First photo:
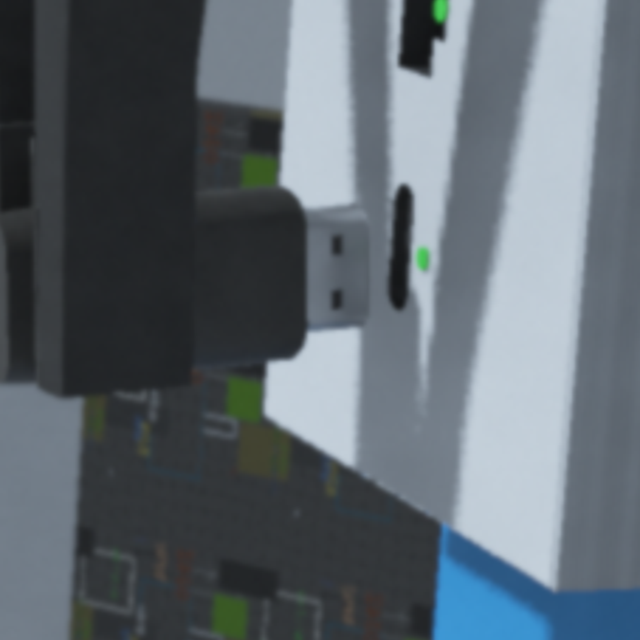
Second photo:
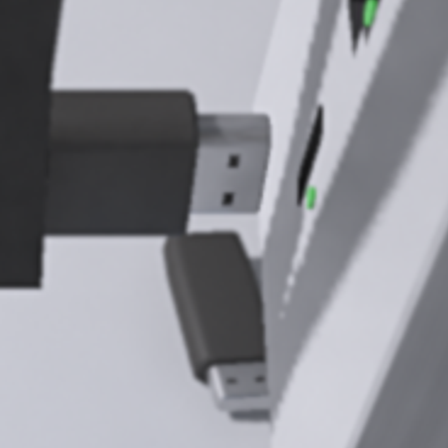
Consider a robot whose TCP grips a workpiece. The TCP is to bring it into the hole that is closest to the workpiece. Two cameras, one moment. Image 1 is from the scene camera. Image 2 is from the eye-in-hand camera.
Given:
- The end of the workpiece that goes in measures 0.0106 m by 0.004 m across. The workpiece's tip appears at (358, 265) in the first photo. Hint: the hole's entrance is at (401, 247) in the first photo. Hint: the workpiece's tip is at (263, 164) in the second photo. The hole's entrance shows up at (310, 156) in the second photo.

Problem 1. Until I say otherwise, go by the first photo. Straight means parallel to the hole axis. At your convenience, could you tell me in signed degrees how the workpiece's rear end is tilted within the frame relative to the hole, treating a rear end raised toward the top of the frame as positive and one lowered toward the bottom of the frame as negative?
-4.5°

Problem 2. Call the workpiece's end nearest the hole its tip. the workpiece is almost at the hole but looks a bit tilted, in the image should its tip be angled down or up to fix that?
its tip should be angled down.

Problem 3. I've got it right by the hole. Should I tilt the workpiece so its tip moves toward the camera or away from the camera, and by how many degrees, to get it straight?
Tip toward the camera, 3.6°

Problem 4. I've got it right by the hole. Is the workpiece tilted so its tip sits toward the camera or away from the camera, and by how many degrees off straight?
Tip away from the camera, 3.6°

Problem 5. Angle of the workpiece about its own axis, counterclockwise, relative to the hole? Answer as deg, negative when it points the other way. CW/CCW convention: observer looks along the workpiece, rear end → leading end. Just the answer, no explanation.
1.9

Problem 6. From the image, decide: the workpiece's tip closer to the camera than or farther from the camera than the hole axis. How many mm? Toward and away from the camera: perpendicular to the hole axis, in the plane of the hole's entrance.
farther, 0.3 mm
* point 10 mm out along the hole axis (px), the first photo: (292, 247)
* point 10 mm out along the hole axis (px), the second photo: (196, 145)
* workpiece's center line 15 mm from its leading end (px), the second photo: (93, 164)
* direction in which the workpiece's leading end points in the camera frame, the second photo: [1.00, 0.00, 0.00]
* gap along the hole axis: 3.8 mm
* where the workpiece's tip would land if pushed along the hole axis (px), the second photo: (306, 168)
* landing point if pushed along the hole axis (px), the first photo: (399, 265)
